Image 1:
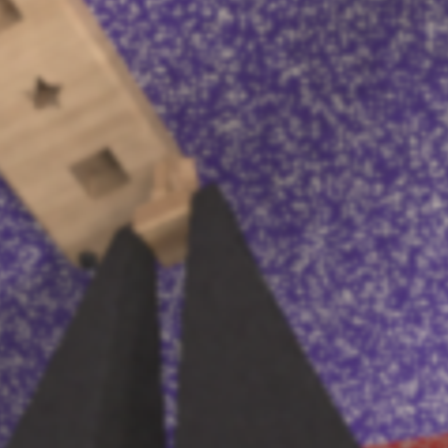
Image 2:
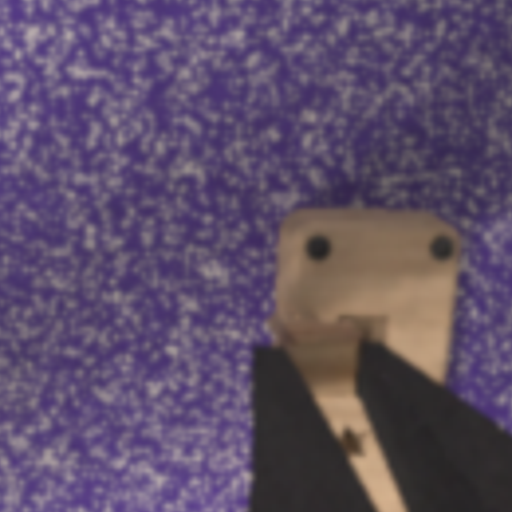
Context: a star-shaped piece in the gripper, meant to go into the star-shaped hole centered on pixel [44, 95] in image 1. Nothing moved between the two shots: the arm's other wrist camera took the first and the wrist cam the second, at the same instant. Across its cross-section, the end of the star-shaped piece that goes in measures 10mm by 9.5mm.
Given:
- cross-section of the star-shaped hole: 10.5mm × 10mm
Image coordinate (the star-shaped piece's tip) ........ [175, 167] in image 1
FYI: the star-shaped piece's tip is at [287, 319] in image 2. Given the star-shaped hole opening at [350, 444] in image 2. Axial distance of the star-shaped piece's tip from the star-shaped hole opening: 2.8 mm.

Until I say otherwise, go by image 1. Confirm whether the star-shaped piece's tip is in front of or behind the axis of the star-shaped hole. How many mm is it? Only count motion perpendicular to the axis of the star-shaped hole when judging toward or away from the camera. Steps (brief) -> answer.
Image 1: tip at [175, 167], star-shaped hole at [44, 95]
Image 2: tip at [287, 319], star-shaped hole at [350, 444]
Let g be the gap along the axis, d the offset away from image 1's camera, and s the offset to the right in image 1
s ≈ 32.2 mm
In image 1 it looks 11.7 mm out along the axis: 0.48 g + 0.87 d - 0.14 s = 11.7
In image 2 it looks -29.8 mm out along the axis: 0.52 g - 0.36 d - 0.78 s = -29.8
Solving: g = 2.8 mm, d = 17.1 mm
Answer: behind, 17.1 mm
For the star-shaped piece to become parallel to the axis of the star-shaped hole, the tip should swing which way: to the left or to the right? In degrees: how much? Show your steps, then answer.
Tip at [175, 167]
20 mm back along its center line: [175, 216]
If it were straight, that would be at [179, 214]
The difference has a component of 4.1 px to the left
At about 4.41 px/mm, that's 4.1 / 4.41 = 0.9 mm
Its tail end leans asin(0.9 / 20) = 3° that way, so its tip points to the right
Answer: left, 3 degrees
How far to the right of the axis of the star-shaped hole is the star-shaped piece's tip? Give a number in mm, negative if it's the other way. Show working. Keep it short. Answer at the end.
Tip at [175, 167], star-shaped hole at [44, 95]
Gap along the axis ≈ 2.8 mm
Pushed straight in, it lands at [175, 161]
Its miss has a component of 133.0 px to the right
Scale that way ≈ 4.13 px/mm
Offset = 133.0 / 4.13 = 32.2 mm
Answer: +32.2
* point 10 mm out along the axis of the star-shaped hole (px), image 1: [40, 116]
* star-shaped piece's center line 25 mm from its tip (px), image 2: [320, 362]
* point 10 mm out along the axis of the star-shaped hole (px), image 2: [362, 464]
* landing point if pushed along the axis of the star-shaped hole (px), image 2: [284, 315]
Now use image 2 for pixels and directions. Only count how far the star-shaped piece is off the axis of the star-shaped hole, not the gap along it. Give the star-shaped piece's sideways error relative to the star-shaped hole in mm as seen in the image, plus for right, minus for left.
-17.8 mm
